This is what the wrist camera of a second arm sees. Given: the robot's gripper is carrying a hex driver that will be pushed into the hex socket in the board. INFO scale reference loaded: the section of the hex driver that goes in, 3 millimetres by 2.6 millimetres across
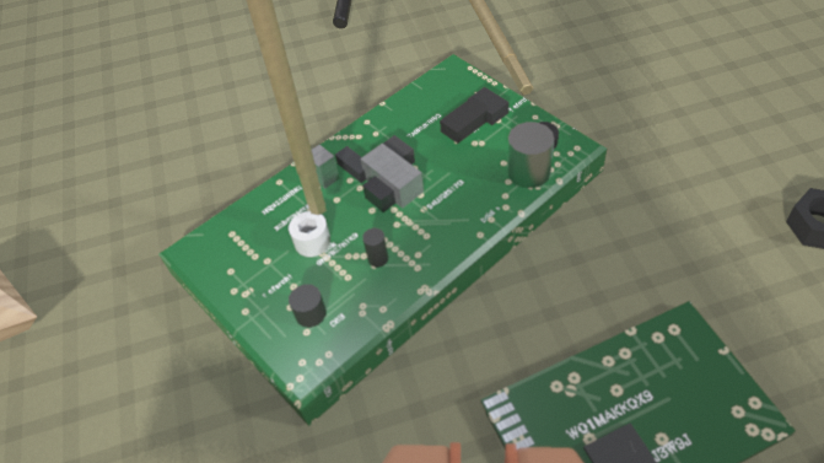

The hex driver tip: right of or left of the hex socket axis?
right

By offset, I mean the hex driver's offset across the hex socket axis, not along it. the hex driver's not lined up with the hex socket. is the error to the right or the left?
to the right

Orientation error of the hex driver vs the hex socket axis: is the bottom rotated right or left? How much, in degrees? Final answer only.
left, 1 degree

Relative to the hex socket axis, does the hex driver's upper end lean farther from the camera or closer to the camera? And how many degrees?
closer, 1 degree

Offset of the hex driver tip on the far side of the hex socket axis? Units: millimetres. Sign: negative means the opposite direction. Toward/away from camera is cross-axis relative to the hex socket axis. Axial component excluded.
1.2

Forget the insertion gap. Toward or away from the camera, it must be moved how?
Toward the camera

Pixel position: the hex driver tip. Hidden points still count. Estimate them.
[317, 209]

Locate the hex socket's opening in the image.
[307, 225]

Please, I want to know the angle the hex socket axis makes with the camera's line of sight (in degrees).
40 degrees

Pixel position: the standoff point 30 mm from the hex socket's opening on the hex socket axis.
[262, 90]

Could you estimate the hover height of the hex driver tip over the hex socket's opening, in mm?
1.8 mm

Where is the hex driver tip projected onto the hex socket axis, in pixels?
[305, 219]

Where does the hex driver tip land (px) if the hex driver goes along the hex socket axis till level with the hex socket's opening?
[319, 216]

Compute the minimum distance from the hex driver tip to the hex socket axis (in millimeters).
2.7 mm
